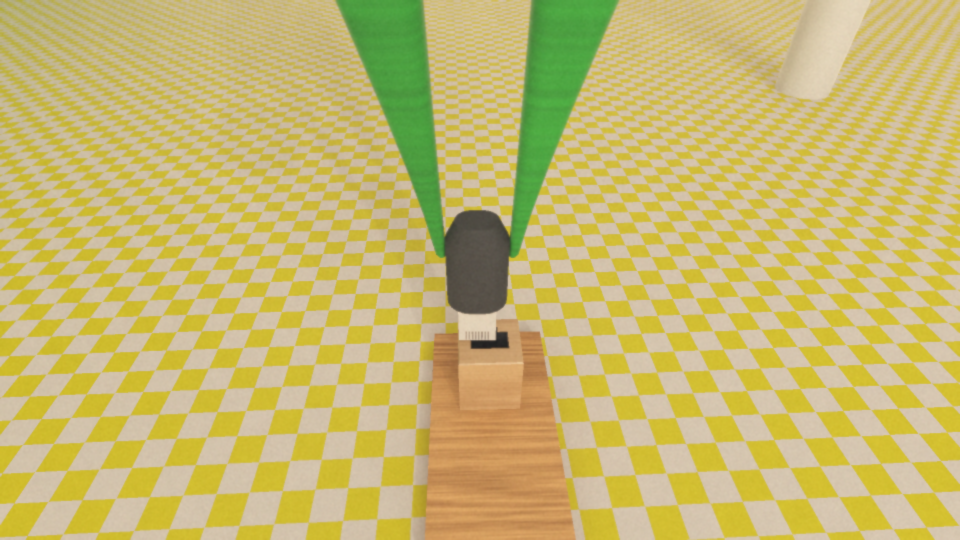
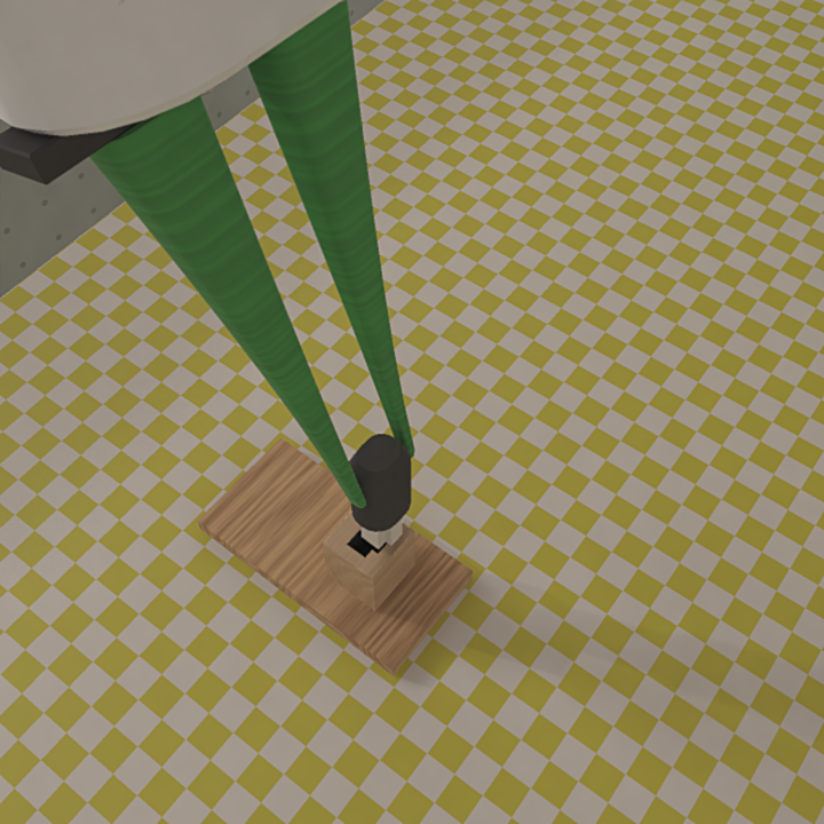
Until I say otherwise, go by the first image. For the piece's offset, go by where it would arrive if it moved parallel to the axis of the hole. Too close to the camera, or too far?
Too far.

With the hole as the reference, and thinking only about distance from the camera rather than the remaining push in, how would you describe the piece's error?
Further from the camera than the target

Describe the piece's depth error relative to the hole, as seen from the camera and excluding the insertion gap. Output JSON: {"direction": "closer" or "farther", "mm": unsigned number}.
{"direction": "farther", "mm": 2.2}

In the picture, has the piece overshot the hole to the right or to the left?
It has overshot to the left.

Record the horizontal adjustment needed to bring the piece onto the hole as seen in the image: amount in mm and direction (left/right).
4.0 mm right
